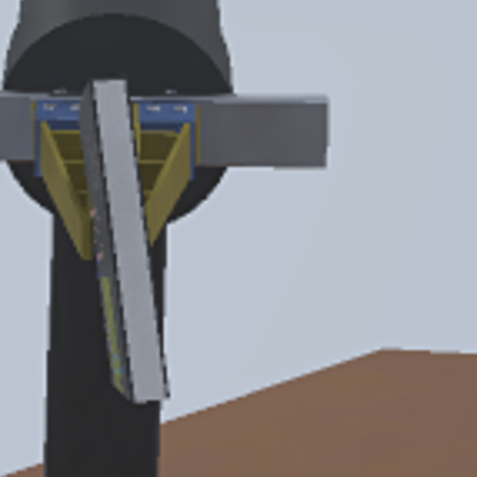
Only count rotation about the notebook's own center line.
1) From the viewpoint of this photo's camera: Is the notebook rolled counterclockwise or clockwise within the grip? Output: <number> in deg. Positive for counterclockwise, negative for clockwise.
7
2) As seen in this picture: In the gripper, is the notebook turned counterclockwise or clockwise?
Counterclockwise
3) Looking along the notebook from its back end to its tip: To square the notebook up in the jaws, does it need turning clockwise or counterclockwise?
Counterclockwise
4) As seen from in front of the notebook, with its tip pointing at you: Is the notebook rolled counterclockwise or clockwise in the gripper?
Counterclockwise
